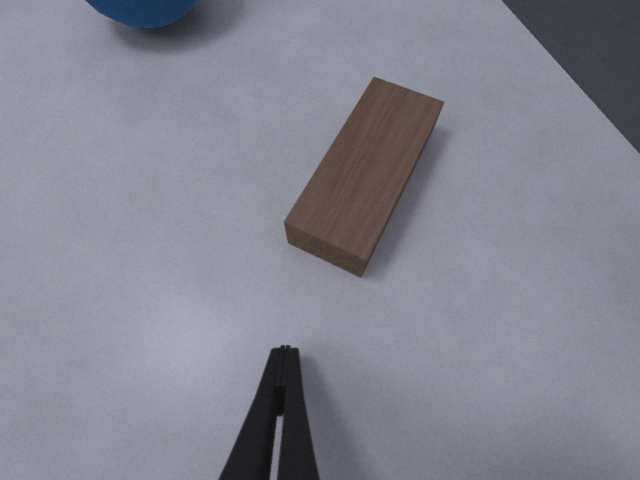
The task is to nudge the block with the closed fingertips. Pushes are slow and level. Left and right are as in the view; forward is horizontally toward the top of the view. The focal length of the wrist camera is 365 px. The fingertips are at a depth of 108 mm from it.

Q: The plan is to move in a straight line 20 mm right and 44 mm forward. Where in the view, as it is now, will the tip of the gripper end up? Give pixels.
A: [347, 226]

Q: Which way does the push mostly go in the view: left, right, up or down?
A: up

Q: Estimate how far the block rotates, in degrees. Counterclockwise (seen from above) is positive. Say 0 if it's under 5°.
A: 0

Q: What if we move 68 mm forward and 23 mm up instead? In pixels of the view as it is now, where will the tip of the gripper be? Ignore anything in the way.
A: [288, 125]

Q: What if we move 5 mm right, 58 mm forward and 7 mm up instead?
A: [306, 180]

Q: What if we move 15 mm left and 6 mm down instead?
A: [241, 362]
